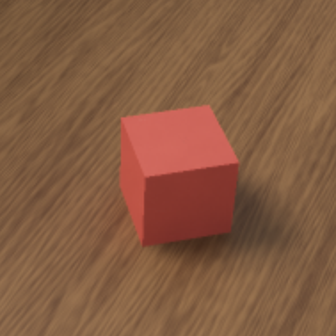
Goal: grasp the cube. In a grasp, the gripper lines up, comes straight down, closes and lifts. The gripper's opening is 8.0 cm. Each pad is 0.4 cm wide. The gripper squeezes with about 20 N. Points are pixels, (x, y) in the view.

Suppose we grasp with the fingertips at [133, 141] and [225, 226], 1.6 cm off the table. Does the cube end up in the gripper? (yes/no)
yes
